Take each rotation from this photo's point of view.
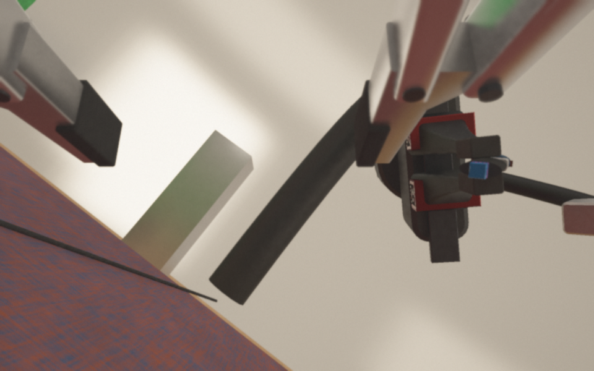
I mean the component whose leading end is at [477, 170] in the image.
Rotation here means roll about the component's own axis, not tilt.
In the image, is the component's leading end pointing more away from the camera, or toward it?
toward

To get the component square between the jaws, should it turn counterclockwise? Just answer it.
yes
